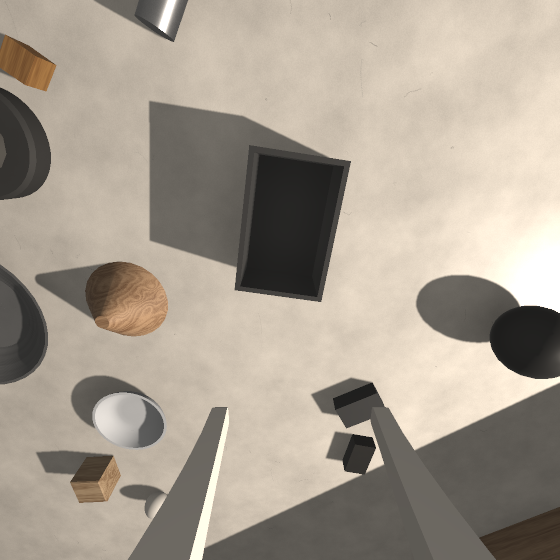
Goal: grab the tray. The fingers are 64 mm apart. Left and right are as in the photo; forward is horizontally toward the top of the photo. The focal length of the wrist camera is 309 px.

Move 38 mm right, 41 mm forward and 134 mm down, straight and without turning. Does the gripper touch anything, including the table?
No

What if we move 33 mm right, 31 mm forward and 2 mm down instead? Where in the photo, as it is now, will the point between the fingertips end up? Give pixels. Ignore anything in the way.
[379, 352]

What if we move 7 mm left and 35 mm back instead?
[283, 470]

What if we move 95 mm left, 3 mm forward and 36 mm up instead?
[26, 483]

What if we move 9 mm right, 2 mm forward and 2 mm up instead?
[320, 414]

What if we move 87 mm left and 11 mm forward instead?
[101, 392]

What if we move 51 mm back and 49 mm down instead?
[294, 418]

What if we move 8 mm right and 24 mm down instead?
[313, 379]

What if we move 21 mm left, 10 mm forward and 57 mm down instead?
[261, 330]
